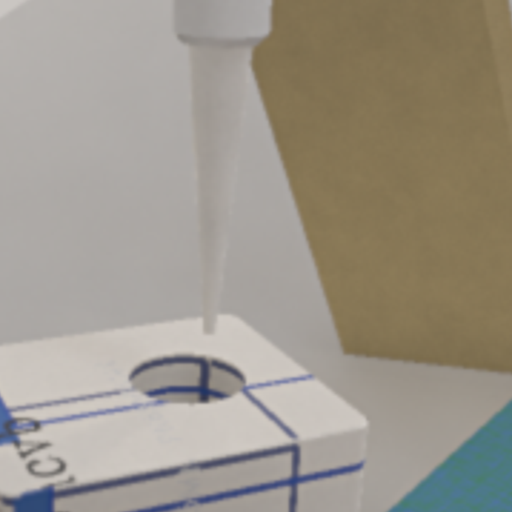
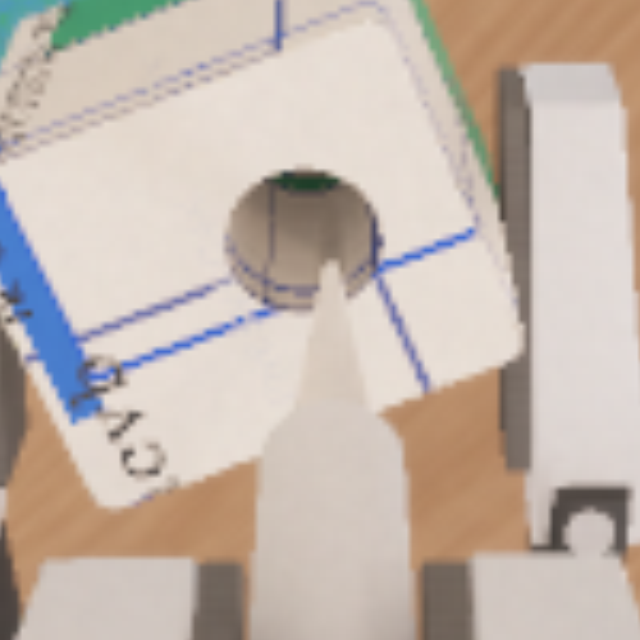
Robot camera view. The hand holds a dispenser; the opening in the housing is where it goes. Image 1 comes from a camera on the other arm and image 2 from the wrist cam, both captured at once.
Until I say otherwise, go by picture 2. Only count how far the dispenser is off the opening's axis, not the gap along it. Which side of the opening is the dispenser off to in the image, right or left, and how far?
Right, 2.2 mm

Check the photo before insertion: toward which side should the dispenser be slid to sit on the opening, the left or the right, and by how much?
The left, 2.2 mm
